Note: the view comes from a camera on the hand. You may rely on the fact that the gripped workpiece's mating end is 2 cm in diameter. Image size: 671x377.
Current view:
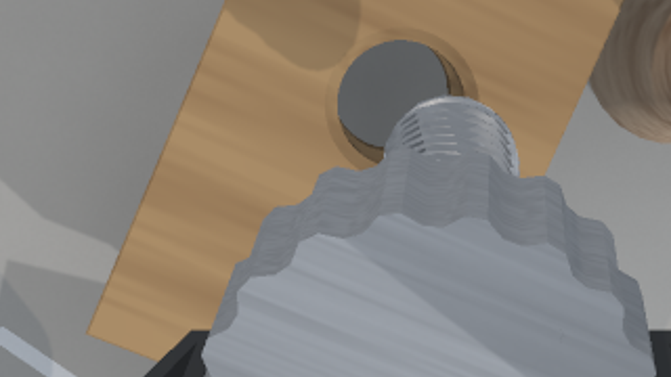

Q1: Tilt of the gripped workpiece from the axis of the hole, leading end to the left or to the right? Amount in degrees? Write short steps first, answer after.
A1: Leading end at (451, 156)
50 mm back along its center line: (437, 316)
If it were straight, that would be at (498, 211)
The difference has a component of 59.5 px to the left
At about 8.57 px/mm, that's 59.5 / 8.57 = 6.9 mm
Its rear end leans asin(6.9 / 50) = 8° that way, so its leading end points to the right
Answer: 8 deg right
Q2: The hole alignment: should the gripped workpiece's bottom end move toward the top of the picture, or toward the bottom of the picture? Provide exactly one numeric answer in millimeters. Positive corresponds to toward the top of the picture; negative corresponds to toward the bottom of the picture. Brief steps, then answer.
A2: Leading end at (451, 156), hole at (402, 106)
Gap along the axis ≈ 17.4 mm
Pushed straight in, it lands at (440, 142)
Its miss has a component of 37.3 px toward the bottom of the picture
Scale that way ≈ 6.31 px/mm
Offset = 37.3 / 6.31 = 5.9 mm
Answer: 5.9
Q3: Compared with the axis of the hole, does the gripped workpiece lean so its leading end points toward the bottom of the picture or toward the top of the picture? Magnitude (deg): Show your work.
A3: Leading end at (451, 156)
50 mm back along its center line: (437, 316)
If it were straight, that would be at (498, 211)
The difference has a component of 106.2 px toward the bottom of the picture
At about 8.44 px/mm, that's 106.2 / 8.44 = 12.6 mm
Its rear end leans asin(12.6 / 50) = 15° that way, so its leading end points toward the top of the picture
Answer: 15 deg up
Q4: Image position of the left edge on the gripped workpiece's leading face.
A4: (390, 154)
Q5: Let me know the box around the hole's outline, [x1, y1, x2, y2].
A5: [337, 40, 466, 170]
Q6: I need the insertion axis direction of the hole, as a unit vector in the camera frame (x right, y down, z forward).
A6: [-0.14, -0.20, 0.97]
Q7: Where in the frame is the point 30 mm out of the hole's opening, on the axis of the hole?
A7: (418, 126)
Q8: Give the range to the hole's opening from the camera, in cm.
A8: 23.5 cm
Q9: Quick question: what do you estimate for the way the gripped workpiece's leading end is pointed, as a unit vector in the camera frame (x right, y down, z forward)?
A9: [0.00, -0.44, 0.90]
